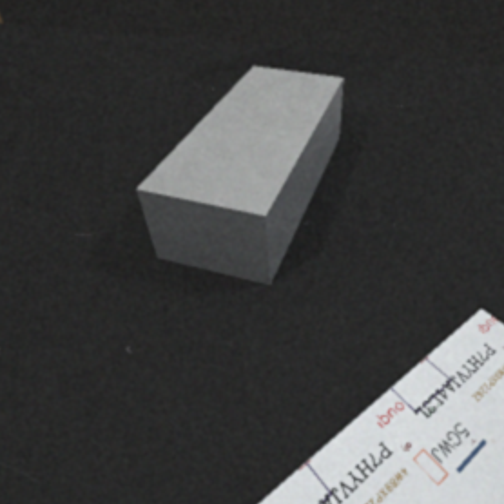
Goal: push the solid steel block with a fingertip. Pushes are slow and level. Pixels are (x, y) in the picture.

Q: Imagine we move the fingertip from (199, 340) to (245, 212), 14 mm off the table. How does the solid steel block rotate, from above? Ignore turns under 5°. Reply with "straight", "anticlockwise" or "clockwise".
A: straight
